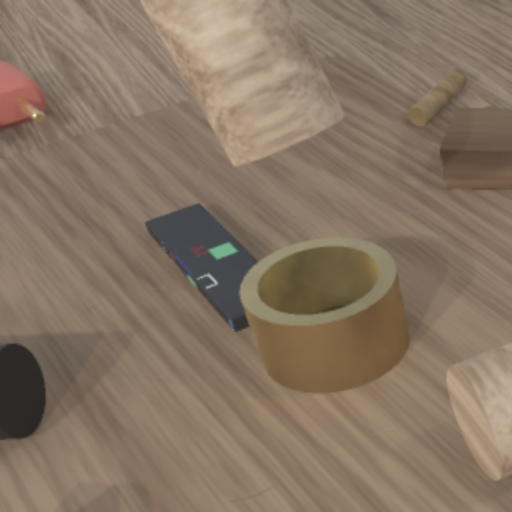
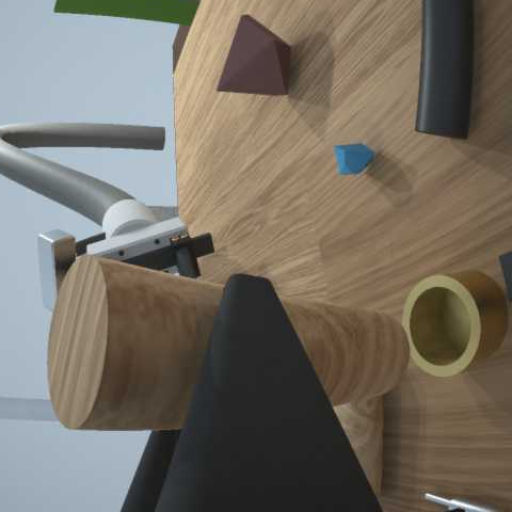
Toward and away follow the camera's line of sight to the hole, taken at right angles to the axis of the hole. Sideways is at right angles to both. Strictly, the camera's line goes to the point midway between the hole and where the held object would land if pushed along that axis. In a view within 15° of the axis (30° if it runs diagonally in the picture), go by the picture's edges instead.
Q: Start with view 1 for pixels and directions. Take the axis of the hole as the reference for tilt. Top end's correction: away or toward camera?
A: toward

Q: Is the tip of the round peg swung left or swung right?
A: It's swung right.

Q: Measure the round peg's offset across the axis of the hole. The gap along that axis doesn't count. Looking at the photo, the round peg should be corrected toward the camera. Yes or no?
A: Yes

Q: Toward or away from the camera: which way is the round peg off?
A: Away from the camera

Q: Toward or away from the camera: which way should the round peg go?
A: Toward the camera

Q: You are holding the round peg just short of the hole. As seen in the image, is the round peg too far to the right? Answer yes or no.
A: Yes

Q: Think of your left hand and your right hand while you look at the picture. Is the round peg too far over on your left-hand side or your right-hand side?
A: It's too far over on the right-hand side.

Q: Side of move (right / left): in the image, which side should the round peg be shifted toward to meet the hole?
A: Left
